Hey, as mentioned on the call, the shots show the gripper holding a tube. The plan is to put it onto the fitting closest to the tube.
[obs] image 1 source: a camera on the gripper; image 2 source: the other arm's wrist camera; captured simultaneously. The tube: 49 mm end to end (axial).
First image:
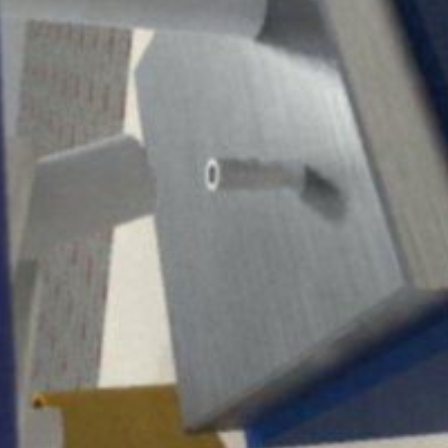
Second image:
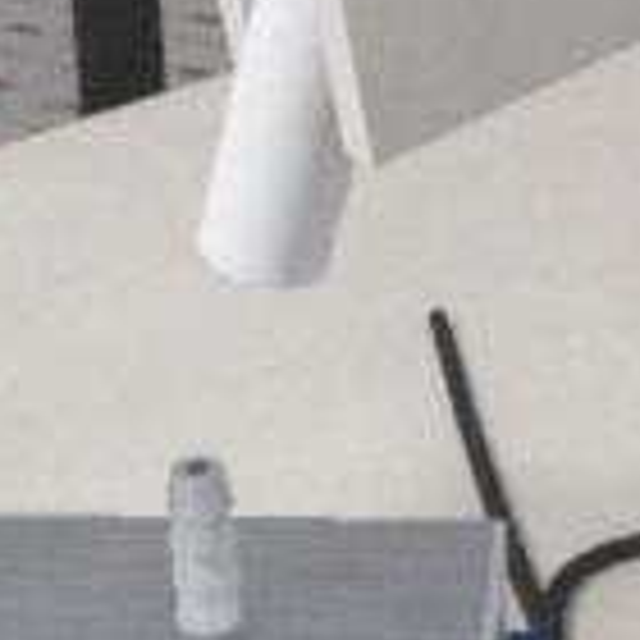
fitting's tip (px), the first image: (212, 174)
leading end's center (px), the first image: (139, 173)
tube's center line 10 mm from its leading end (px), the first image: (68, 196)
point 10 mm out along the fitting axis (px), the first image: (148, 172)
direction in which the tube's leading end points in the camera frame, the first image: [0.89, -0.23, 0.39]
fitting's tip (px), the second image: (196, 468)
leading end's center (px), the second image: (263, 254)
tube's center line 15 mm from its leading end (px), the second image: (302, 97)
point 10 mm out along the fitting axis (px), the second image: (186, 357)
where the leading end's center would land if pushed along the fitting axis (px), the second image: (274, 418)
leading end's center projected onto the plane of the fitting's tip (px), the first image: (244, 176)
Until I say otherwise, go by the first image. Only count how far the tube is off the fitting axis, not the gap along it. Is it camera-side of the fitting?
Yes.
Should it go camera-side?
No.
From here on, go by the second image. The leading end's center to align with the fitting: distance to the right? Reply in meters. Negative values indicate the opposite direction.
-0.0069
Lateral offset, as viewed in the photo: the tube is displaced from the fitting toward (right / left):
Right
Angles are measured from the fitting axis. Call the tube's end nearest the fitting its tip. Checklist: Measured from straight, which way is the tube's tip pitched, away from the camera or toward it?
The tip is pitched 11° away from the camera.
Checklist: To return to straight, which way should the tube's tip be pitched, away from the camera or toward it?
The tip should be pitched 11° toward the camera.
